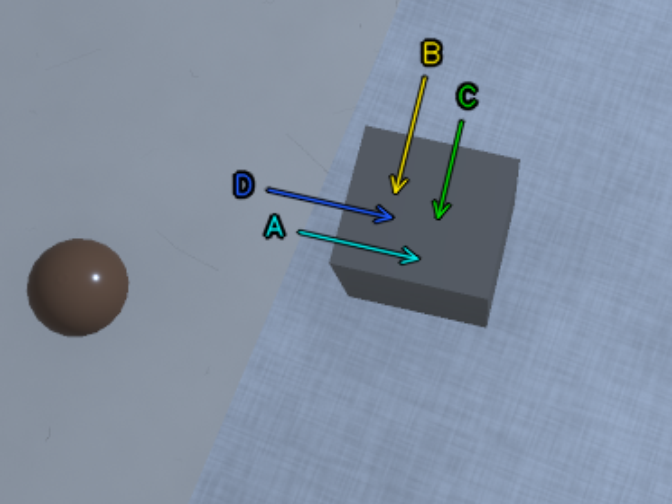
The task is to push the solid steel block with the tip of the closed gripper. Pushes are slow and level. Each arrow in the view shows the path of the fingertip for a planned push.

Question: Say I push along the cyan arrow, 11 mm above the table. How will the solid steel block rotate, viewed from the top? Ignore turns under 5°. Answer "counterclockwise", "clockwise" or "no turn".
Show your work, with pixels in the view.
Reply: The push goes from (299, 232) to (417, 258).
In the view, it goes mostly right.
The center of mass is at (429, 232). Projected to the push's height, it's at (431, 245).
The push's line passes below the center of mass.
Pushing right, below the center of mass, turns it counterclockwise.
Answer: counterclockwise
